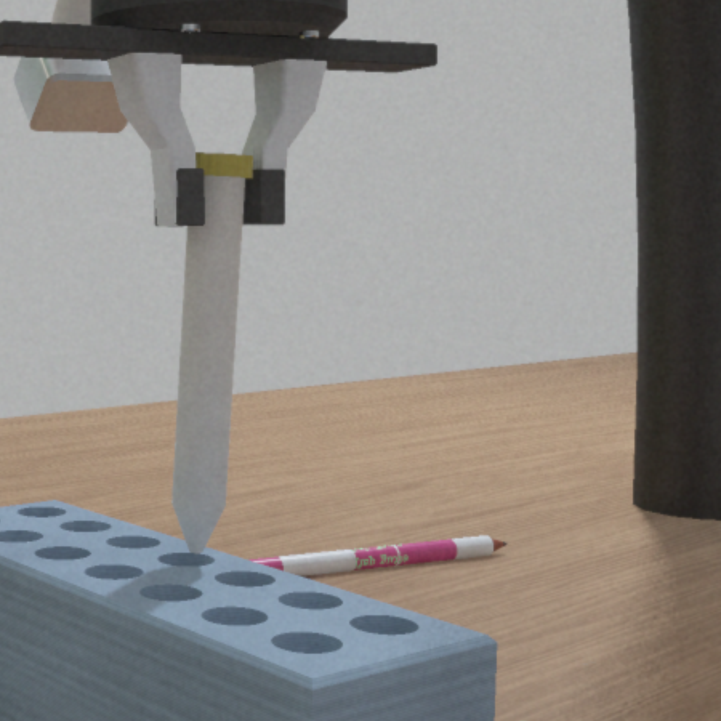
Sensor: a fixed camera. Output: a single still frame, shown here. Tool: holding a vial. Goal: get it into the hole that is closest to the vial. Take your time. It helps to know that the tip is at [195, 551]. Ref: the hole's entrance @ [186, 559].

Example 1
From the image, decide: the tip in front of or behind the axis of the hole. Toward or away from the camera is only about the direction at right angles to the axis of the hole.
In front
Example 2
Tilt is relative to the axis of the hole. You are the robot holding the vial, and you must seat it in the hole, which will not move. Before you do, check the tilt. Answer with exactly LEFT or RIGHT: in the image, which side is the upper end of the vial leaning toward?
RIGHT
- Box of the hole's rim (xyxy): [157, 552, 215, 566]
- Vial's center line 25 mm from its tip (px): [201, 459]
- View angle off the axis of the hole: 76.1°
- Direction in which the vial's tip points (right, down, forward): [-0.05, 0.99, 0.10]
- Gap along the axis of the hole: 3 mm
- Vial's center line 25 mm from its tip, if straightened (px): [197, 458]
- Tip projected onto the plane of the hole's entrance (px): [195, 562]
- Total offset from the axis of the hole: 4 mm
